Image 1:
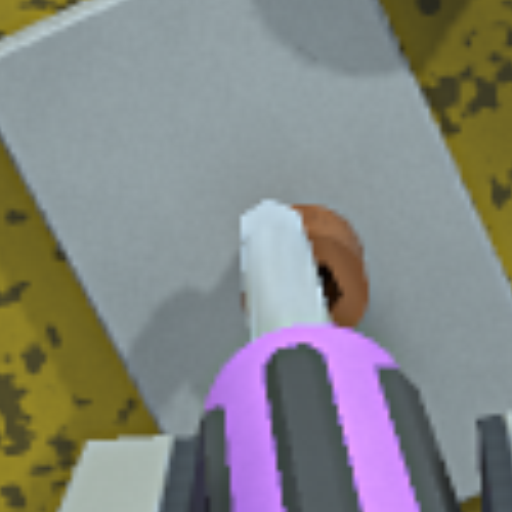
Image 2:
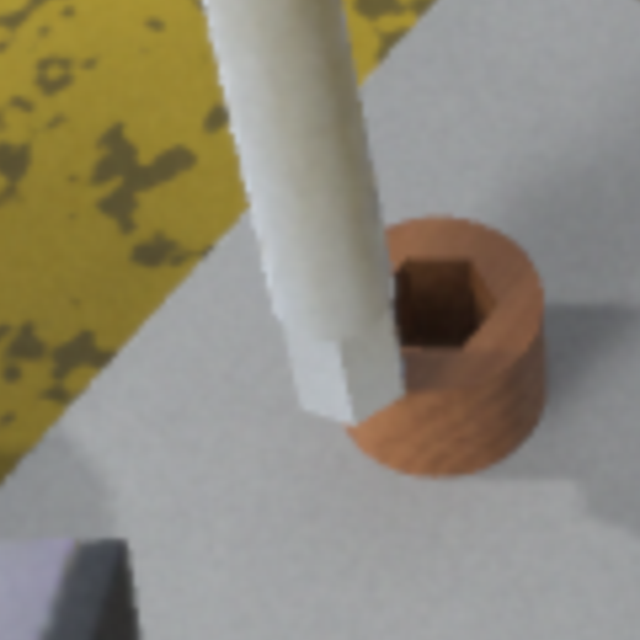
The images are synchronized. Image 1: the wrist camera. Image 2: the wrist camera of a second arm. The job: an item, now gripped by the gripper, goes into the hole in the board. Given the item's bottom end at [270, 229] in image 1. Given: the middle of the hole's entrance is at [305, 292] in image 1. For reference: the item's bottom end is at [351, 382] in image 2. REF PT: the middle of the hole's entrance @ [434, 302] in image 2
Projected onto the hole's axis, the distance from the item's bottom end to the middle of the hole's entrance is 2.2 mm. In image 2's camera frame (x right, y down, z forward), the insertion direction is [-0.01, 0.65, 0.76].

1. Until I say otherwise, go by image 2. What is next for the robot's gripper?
Swing the item's rear end 3° right and 2° closer to the camera, pivoting on its tip. Roll it 20° counterclockwise, as seen from its rear end. Shift the item 6.3 mm right and 7.5 mm farther from the camera. Then slide it straight in.
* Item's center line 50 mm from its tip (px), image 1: [303, 392]
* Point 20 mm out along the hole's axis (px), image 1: [309, 357]
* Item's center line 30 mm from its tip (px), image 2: [292, 94]
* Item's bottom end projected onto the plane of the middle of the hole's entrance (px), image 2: [354, 400]
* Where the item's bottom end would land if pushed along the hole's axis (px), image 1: [270, 223]
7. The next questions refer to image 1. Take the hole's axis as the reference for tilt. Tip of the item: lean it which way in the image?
Right
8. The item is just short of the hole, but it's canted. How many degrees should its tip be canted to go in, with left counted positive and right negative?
-3°
